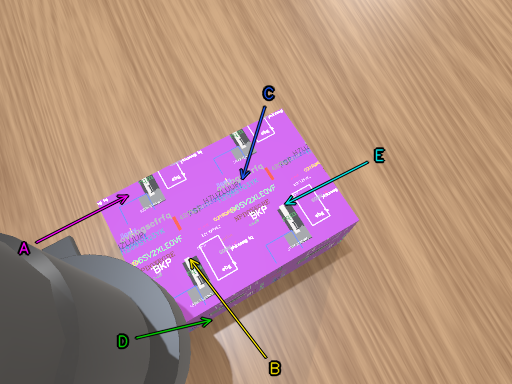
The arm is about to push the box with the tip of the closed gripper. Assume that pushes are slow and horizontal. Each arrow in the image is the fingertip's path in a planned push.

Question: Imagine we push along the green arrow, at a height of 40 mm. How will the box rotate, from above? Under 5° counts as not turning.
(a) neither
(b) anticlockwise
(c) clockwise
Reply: b
